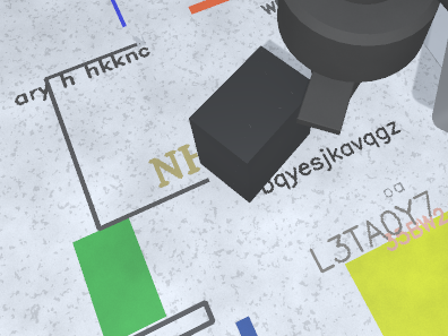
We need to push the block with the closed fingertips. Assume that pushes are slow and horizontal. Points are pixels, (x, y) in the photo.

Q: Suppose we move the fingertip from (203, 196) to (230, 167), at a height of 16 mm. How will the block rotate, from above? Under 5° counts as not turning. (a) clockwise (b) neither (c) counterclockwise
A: b
